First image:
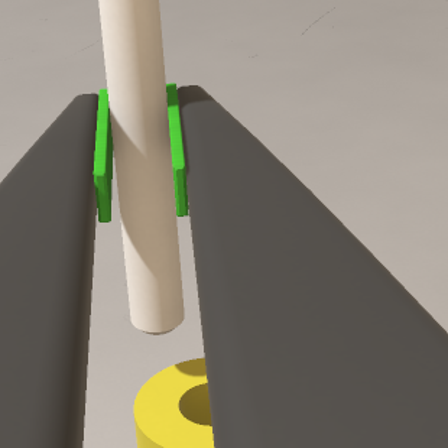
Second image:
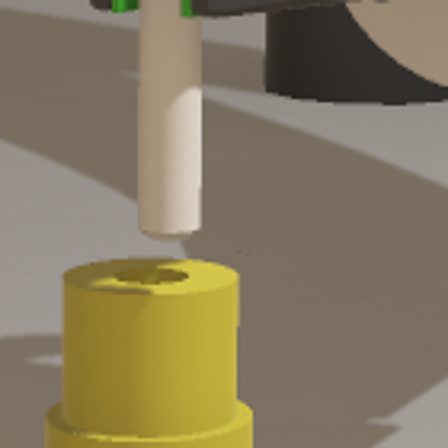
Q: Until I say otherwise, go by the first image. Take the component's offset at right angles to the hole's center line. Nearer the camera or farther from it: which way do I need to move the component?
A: Nearer the camera.

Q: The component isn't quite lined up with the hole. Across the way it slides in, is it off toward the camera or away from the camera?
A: away

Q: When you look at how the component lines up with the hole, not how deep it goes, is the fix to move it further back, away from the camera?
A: No

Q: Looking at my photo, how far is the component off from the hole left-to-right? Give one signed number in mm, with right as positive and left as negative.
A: -6.5 mm

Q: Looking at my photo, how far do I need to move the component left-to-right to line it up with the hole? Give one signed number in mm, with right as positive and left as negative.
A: +6.5 mm
